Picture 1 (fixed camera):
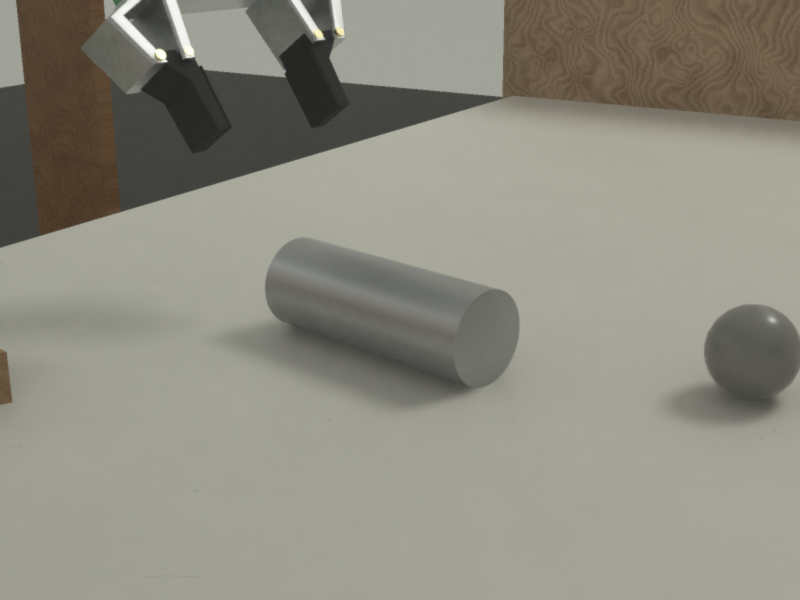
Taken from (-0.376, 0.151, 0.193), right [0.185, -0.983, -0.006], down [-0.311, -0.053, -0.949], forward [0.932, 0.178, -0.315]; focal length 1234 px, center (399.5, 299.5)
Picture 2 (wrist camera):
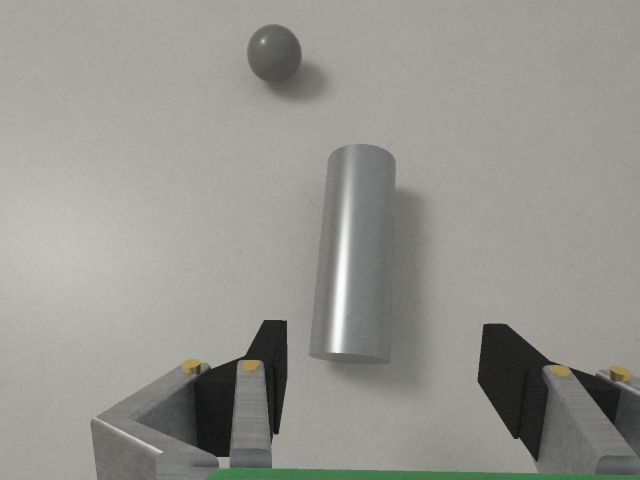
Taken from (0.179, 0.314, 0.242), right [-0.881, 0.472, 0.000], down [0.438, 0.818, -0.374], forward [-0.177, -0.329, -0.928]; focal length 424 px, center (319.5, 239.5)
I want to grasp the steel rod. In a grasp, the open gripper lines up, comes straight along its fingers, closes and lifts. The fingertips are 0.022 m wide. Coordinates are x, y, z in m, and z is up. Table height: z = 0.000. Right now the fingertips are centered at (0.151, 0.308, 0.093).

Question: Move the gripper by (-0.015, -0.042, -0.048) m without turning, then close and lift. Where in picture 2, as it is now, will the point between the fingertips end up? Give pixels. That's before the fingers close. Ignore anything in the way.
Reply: (351, 270)

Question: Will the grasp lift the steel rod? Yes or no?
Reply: No

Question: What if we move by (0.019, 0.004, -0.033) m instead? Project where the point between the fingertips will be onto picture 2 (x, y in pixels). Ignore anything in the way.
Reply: (335, 393)

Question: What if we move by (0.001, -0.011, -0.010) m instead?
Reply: (362, 330)
